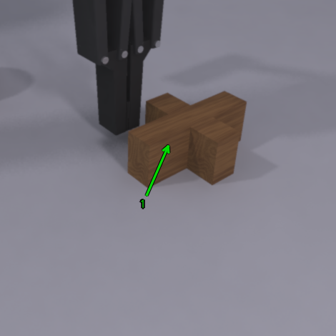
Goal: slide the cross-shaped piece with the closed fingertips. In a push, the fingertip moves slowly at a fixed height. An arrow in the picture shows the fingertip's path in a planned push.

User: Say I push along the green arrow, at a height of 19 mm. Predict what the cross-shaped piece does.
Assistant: It slides, and turns clockwise by about 20° (seen from above).
